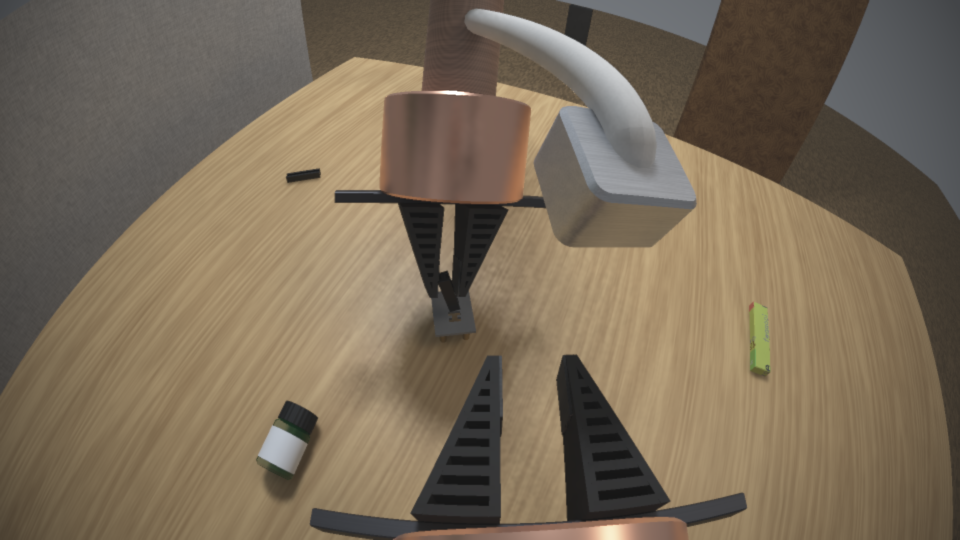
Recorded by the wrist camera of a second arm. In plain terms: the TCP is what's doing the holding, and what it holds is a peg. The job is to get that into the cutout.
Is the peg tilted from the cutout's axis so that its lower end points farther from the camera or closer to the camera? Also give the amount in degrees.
Farther, 5 degrees

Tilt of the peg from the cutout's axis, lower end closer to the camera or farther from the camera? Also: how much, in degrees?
Farther, 5 degrees

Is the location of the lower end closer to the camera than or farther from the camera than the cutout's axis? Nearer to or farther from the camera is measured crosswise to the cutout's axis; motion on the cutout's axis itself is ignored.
Farther

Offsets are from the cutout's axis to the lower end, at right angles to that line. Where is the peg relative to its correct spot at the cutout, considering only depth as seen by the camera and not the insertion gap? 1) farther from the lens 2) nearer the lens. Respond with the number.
1

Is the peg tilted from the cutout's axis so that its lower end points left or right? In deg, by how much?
Right, 11 degrees

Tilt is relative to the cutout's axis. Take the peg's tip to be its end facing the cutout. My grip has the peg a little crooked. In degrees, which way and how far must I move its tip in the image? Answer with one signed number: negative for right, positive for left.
11°

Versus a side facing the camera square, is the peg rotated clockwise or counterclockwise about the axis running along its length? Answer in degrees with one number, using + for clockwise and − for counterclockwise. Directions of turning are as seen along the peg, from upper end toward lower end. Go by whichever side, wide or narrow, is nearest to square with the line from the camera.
8

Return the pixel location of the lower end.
x=454, y=306

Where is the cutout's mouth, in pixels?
x=454, y=316

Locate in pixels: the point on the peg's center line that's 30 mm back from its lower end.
x=444, y=282

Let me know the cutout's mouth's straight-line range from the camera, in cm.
26.9 cm

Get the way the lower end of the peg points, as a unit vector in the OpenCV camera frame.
[0.13, 0.55, 0.83]

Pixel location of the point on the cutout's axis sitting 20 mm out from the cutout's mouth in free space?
x=454, y=299

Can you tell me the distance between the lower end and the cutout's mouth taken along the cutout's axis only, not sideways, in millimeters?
8.9 mm

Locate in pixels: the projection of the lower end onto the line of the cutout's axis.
x=454, y=309

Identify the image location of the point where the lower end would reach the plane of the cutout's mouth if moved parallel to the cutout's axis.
x=454, y=313
